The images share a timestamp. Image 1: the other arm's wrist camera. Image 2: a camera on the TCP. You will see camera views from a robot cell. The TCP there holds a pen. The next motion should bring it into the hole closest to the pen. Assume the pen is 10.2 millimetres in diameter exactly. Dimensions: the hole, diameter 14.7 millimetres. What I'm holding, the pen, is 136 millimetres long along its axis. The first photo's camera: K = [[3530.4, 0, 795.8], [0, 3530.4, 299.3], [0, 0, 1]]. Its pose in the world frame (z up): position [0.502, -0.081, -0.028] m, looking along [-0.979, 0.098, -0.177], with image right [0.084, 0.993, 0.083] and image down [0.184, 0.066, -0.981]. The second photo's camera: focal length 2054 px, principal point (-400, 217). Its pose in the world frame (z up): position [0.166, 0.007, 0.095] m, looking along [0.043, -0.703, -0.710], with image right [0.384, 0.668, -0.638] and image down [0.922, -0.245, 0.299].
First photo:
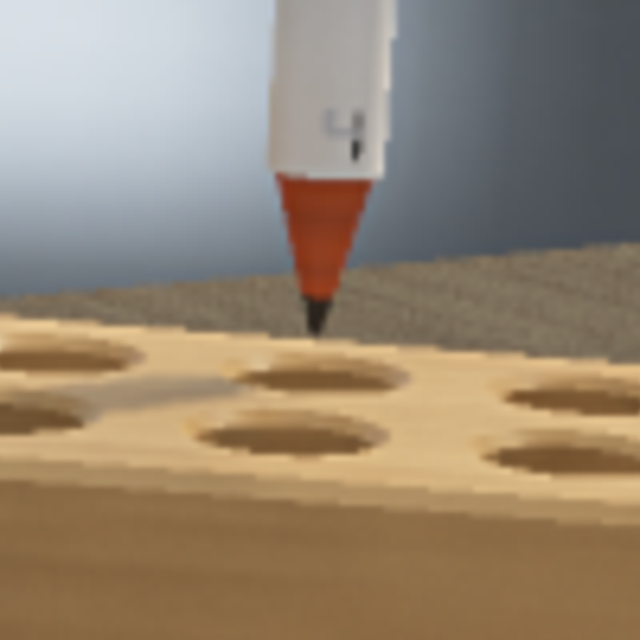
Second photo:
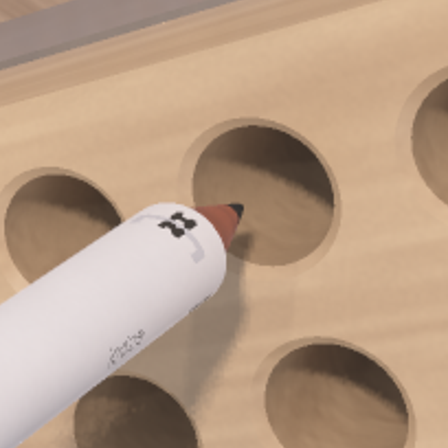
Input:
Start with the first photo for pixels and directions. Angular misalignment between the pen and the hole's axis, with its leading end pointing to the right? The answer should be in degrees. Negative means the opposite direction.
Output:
0
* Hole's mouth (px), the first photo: (315, 373)
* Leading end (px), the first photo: (315, 334)
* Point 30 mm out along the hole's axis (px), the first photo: (335, 32)
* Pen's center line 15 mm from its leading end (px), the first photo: (325, 164)
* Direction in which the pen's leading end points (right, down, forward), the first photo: [-0.08, 0.98, 0.18]
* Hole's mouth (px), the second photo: (256, 199)
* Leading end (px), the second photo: (239, 208)
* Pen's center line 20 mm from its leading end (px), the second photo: (148, 273)
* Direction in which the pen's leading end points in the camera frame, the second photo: [0.64, -0.30, 0.71]
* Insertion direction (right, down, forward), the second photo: [0.64, -0.30, 0.71]
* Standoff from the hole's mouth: 3.5 mm
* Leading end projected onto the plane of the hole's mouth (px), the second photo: (253, 197)
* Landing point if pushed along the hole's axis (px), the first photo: (313, 372)
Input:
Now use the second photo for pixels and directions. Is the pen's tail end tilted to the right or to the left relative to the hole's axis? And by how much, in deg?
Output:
0°
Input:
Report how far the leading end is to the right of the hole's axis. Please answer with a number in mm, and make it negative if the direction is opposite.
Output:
-0.3
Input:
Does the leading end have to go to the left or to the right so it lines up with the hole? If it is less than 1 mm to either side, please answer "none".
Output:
none
